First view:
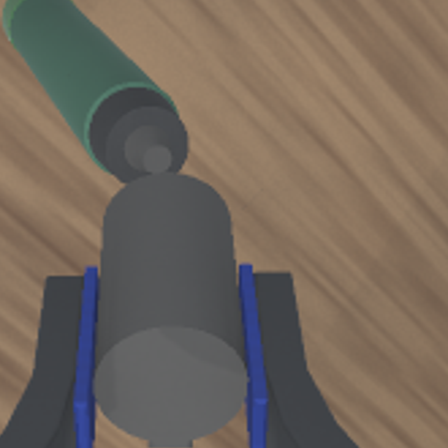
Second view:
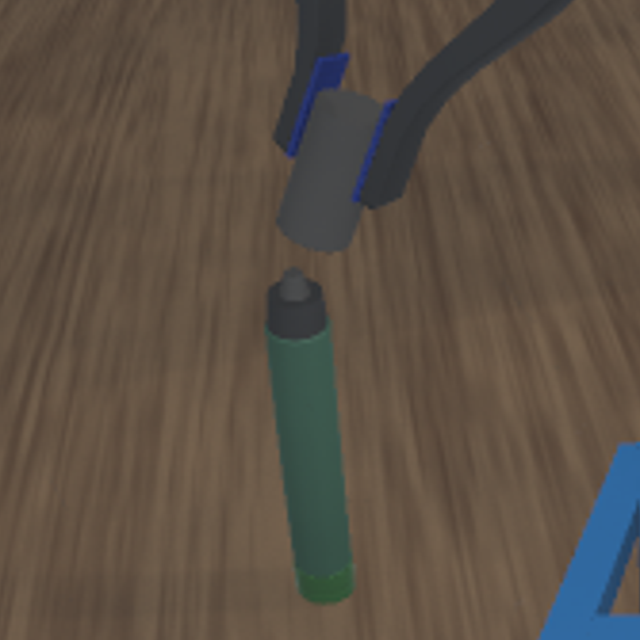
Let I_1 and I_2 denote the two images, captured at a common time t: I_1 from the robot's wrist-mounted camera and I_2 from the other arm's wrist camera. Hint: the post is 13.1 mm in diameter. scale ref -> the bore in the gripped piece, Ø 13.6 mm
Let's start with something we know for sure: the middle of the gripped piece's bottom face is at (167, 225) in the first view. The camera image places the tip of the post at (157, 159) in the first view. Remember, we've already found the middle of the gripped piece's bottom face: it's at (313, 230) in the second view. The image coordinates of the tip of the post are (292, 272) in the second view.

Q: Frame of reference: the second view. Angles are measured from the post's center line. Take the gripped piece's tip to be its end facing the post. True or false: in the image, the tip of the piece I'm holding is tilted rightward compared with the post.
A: False
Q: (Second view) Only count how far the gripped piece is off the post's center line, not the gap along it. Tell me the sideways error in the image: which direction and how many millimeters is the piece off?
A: Right, 5.0 mm
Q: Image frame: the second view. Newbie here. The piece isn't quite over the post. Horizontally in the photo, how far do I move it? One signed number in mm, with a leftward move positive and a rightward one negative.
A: +5.0 mm
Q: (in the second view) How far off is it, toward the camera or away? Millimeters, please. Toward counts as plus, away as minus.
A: -3.9 mm
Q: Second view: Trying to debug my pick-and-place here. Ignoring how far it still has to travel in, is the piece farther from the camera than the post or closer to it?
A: Farther
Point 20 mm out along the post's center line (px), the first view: (203, 214)
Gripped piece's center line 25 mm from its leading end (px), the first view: (170, 358)
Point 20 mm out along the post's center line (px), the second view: (285, 188)
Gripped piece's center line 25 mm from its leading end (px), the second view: (348, 127)
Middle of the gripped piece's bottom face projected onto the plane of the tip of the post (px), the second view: (315, 260)
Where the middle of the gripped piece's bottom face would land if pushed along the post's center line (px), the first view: (152, 205)
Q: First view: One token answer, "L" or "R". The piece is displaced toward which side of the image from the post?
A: L
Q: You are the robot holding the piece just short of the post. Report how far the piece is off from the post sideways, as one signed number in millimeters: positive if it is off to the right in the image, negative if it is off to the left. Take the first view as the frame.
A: -0.8 mm
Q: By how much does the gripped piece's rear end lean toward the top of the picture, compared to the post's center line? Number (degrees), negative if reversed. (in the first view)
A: -13
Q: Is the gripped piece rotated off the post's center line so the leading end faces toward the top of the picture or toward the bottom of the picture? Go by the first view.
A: Up
